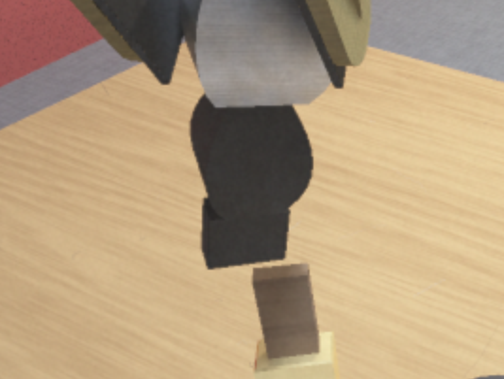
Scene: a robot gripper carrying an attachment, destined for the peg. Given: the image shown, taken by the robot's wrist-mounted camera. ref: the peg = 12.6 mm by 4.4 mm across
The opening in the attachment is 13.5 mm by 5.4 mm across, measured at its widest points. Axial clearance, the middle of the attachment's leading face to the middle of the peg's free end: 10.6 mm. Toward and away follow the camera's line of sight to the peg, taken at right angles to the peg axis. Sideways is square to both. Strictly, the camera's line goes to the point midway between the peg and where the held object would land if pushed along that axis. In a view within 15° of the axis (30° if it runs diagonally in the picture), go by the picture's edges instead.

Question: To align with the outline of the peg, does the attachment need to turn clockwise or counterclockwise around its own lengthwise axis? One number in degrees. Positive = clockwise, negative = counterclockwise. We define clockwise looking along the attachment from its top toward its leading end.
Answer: 17.2

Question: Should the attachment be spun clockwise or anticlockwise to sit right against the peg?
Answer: clockwise

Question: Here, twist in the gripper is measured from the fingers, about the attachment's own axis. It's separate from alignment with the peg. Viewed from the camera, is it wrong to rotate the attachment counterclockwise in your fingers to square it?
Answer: Yes

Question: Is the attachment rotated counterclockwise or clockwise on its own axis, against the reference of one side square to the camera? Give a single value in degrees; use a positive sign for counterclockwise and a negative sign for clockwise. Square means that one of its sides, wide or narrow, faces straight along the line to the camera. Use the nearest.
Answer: 13.9

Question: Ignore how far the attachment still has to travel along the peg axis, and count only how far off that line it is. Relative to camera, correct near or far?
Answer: Far

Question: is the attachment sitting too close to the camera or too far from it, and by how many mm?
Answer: too close to the camera, 3.7 mm

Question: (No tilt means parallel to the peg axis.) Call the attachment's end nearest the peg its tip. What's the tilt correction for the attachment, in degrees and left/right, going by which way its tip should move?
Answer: 11.6° right

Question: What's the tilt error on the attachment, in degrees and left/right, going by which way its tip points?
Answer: 11.6° left

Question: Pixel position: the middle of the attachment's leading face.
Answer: [243, 253]

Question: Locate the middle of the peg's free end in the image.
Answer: [280, 271]

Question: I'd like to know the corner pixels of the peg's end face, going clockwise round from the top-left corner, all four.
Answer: [253, 268], [308, 262], [307, 274], [251, 280]

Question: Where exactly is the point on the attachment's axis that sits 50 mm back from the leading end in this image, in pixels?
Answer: [257, 52]

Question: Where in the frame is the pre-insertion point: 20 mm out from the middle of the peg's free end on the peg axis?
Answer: [267, 204]

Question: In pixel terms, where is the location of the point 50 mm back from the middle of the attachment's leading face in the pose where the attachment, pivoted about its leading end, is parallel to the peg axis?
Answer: [200, 51]

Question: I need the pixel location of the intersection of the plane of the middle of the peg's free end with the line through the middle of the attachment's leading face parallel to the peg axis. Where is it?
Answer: [251, 288]
